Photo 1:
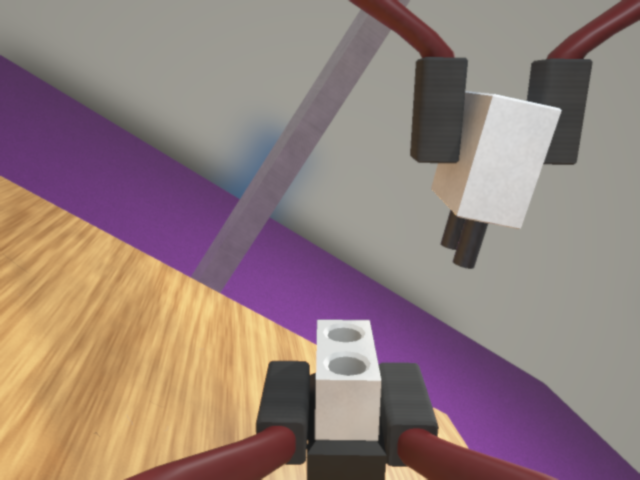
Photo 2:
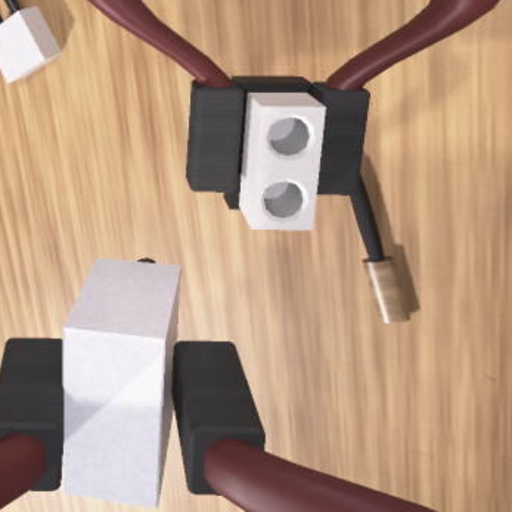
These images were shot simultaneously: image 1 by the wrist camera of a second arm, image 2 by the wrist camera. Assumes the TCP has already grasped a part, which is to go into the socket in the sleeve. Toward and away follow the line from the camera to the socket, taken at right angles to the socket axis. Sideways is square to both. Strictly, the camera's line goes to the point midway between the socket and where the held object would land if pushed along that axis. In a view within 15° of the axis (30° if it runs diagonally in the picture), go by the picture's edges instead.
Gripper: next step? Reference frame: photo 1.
Swing the part's rear end 11.0° left, pivoting on its tip. Shift the part 21.5 mm left and 24.9 mm to the near side. Then guide it straight in.
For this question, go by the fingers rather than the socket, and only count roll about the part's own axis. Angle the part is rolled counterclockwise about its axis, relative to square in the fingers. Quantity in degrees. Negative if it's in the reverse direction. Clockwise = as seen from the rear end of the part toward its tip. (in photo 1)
-0.1
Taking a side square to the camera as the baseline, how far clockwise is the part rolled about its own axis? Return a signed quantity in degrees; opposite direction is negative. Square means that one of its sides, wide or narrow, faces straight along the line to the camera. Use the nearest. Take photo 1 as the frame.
-19.1
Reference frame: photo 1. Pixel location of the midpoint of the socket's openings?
[345, 346]
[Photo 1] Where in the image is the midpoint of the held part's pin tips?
[456, 255]
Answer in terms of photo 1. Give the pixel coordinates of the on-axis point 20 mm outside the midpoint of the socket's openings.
[348, 248]
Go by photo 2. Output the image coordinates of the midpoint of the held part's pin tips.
[145, 302]
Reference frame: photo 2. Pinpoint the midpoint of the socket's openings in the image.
[287, 169]
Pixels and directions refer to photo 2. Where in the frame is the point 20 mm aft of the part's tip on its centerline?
[128, 362]
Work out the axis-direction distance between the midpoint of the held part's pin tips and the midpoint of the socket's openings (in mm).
12.1
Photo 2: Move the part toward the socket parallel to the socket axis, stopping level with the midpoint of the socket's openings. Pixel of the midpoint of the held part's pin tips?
[141, 272]
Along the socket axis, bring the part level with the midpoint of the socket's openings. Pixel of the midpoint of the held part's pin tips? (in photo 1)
[451, 304]
